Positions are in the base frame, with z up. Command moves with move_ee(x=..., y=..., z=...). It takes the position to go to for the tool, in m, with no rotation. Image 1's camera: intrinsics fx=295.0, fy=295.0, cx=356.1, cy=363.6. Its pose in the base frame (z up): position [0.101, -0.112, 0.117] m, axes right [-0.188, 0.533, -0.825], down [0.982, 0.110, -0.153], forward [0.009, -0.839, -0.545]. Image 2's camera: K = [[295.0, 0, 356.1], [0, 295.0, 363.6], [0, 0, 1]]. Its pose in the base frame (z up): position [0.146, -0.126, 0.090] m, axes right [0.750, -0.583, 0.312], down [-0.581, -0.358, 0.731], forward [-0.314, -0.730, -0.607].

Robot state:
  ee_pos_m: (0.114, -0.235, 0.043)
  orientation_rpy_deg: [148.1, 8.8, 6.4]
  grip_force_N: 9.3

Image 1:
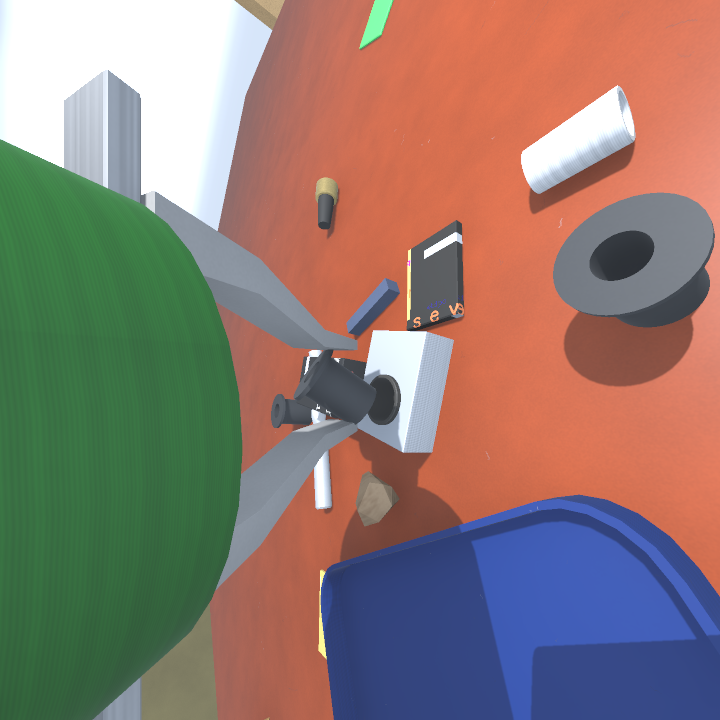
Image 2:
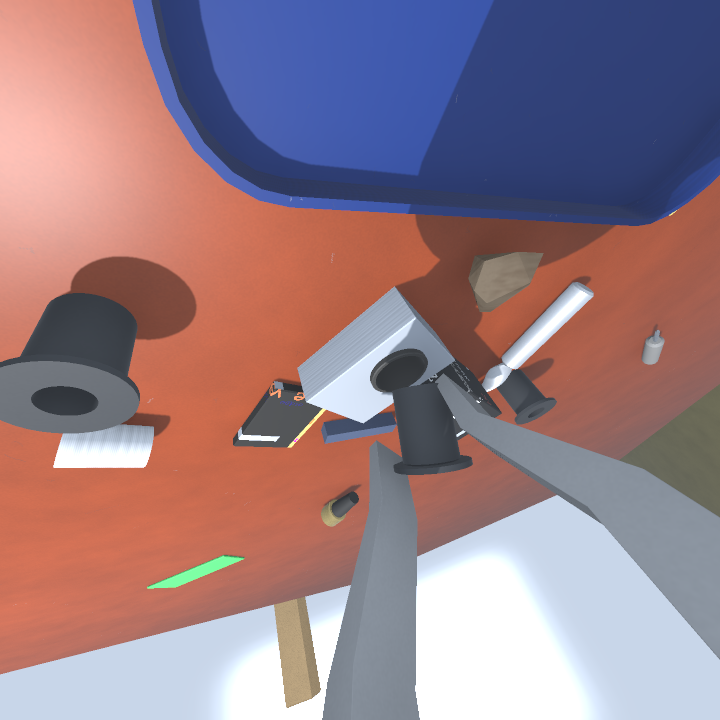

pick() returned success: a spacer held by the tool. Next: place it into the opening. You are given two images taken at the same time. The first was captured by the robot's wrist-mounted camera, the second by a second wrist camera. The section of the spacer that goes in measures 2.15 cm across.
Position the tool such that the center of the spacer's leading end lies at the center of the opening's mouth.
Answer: move_ee(x=0.110, y=-0.236, z=0.032)

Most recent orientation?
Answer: [148.1, 8.8, 6.4]
